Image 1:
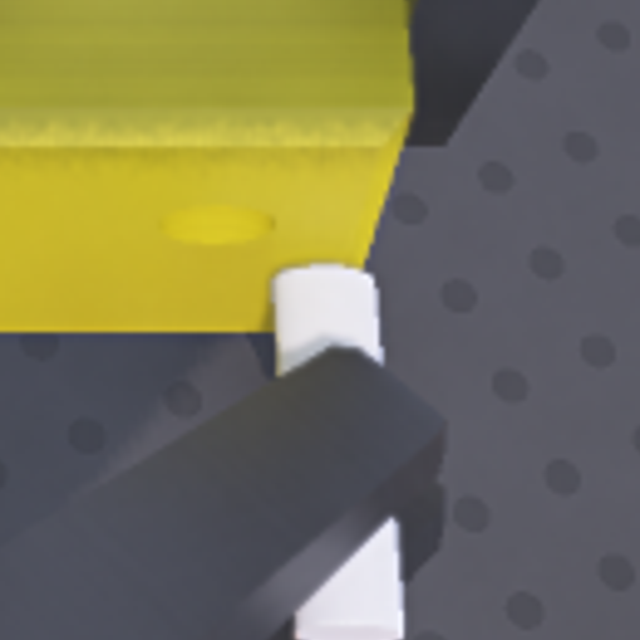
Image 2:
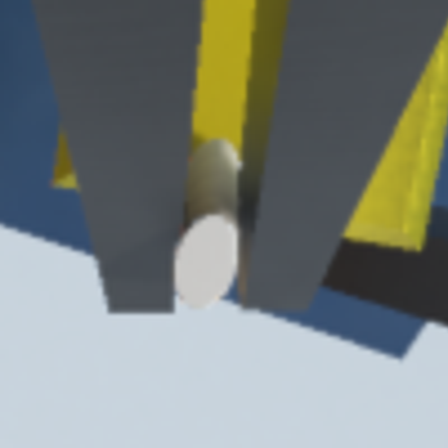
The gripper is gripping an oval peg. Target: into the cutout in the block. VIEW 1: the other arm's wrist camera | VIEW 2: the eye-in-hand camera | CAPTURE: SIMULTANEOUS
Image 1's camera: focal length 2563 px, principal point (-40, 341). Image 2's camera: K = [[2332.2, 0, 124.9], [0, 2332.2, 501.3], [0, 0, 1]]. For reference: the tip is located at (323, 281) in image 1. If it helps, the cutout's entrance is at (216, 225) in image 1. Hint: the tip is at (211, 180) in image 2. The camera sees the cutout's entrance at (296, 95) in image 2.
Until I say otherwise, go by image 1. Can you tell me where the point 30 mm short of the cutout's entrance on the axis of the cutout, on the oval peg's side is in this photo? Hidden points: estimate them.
(235, 622)

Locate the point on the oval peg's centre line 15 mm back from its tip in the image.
(337, 465)

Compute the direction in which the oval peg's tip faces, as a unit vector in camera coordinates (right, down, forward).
[0.00, -0.89, 0.47]

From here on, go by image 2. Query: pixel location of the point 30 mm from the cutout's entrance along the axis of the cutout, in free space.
(283, 169)

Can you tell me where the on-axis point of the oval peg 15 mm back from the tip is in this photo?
(208, 221)

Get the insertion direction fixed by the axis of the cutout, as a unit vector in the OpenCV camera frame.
[0.10, -0.35, 0.93]

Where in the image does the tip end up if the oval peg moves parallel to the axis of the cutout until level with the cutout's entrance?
(212, 176)

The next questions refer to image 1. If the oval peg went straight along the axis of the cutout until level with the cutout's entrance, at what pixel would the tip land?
(322, 262)

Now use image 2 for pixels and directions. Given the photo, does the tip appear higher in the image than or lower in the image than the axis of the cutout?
Lower

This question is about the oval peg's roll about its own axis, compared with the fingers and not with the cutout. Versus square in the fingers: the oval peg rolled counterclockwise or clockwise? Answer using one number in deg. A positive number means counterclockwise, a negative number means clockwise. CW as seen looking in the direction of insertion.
-14

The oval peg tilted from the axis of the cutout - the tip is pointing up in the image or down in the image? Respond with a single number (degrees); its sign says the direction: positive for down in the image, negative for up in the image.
0

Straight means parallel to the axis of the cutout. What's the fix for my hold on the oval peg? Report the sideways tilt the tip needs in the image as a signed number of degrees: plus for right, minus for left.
3°

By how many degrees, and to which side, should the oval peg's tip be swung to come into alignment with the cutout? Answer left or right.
3 degrees, right
